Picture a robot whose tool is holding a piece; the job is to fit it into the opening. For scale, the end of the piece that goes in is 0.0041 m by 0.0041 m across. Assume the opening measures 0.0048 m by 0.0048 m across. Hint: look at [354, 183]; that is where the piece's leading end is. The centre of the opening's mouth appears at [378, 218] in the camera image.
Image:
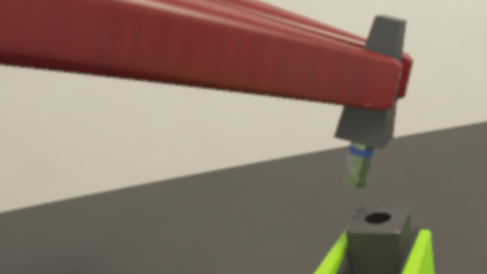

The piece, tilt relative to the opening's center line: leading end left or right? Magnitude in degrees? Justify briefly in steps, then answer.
Leading end at [354, 183]
20 mm back along its center line: [378, 74]
If it were straight, that would be at [342, 75]
The difference has a component of 35.6 px right
At about 5.87 px/mm, that's 35.6 / 5.87 = 6.1 mm
Its back end leans asin(6.1 / 20) = 18° that way, so its leading end points left
=> Left, 18°
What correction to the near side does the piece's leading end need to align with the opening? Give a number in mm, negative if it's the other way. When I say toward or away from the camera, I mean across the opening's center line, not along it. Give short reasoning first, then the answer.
Leading end at [354, 183], opening at [378, 218]
Gap along the axis ≈ 7.7 mm
Pushed straight in, it lands at [359, 222]
Its miss has a component of 2.0 px to the near side
Scale that way ≈ 2.49 px/mm
Offset = 2.0 / 2.49 = 0.8 mm
=> -0.8
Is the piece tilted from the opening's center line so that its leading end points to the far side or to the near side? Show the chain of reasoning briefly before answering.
If it were straight, the piece would be seen about 66° from end-on
It's seen about 73° from end-on
Its back end leans 73 - 66 = 7° to the far side, so its leading end points to the near side
=> Near side
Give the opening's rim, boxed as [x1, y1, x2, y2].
[364, 212, 391, 224]
